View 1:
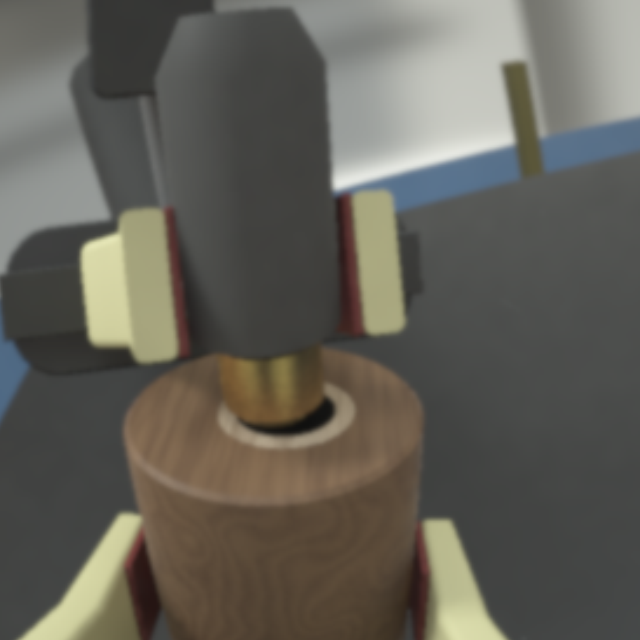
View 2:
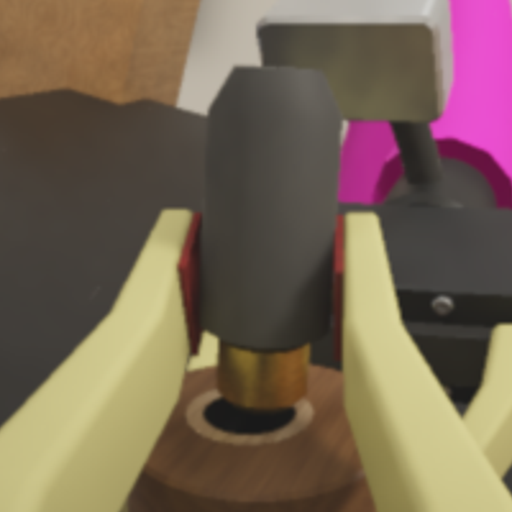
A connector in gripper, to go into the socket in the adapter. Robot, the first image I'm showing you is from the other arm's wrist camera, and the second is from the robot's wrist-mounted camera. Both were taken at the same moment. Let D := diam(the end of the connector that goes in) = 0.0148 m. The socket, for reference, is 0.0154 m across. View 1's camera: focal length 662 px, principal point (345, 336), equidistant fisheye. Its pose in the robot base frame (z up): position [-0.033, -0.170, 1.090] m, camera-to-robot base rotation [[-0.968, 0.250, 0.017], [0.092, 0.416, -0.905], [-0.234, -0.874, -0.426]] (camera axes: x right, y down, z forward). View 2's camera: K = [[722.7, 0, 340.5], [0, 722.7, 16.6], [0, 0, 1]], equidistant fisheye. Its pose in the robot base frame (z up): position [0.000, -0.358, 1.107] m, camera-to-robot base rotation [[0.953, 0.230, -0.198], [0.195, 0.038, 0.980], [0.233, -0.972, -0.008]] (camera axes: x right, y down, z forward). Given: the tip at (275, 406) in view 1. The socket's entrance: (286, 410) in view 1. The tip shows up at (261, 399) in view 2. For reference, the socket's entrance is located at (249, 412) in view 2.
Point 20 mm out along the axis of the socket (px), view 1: (280, 285)
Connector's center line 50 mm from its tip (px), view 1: (239, 52)
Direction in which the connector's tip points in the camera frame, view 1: [0.05, 0.89, 0.45]
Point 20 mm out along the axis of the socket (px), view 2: (245, 302)
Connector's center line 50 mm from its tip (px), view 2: (276, 100)
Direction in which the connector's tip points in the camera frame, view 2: [-0.06, 1.00, -0.06]
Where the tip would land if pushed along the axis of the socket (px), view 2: (261, 408)
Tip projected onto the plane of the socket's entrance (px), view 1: (276, 416)
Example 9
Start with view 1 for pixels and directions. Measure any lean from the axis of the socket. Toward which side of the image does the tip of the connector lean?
Right
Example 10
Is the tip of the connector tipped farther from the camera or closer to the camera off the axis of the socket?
Farther
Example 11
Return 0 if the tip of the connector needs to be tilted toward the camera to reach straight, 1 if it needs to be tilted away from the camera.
0
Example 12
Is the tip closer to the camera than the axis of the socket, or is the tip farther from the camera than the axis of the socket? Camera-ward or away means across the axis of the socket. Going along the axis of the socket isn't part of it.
Closer
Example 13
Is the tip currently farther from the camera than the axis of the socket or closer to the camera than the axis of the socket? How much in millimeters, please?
Closer, 1.8 mm
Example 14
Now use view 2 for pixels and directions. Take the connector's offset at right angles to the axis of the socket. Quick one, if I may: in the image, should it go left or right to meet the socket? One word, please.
left
